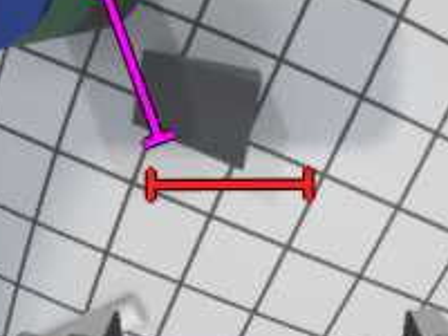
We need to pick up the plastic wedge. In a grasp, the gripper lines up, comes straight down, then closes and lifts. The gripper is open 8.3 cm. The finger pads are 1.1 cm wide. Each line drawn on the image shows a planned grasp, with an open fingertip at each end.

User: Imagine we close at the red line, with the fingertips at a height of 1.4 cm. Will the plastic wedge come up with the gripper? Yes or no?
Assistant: No
